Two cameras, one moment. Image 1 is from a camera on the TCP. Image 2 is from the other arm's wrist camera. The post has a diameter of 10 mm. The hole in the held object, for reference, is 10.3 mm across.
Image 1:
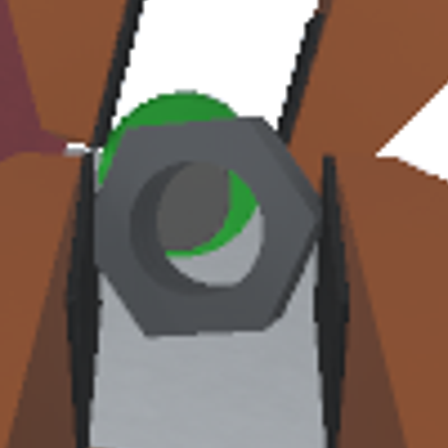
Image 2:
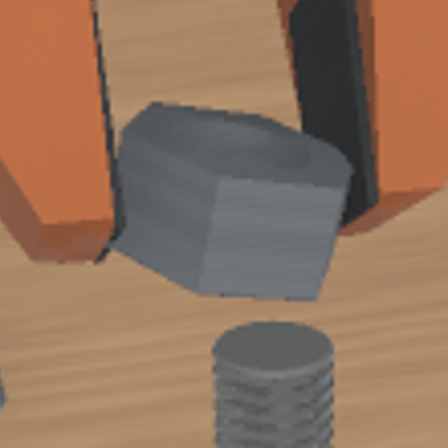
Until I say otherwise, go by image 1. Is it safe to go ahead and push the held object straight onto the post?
Not yet. Swing the held object's rear end 12.3 degrees to the right, pivoting on its leading end. Move the held object 0.37 cm to the left and 0.16 cm toward the top of the picture. Then slide it straight on.

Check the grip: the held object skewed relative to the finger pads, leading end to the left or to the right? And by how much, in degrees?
Right, 12.3 degrees
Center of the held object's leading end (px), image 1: (218, 221)
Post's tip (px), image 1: (175, 195)
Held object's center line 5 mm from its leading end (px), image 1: (205, 225)
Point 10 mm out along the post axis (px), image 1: (172, 204)
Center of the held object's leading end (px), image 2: (221, 255)
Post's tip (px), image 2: (273, 344)
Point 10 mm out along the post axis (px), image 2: (273, 219)
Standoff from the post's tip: 0.70 cm
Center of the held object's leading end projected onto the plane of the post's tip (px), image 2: (223, 341)
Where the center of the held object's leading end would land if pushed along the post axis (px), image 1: (218, 214)

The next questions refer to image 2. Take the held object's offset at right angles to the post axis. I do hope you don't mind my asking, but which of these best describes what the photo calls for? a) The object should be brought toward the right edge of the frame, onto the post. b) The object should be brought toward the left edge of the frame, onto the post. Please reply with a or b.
a

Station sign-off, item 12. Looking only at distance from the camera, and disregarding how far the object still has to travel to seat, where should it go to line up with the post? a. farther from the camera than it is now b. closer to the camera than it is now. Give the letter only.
b

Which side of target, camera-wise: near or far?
Far.
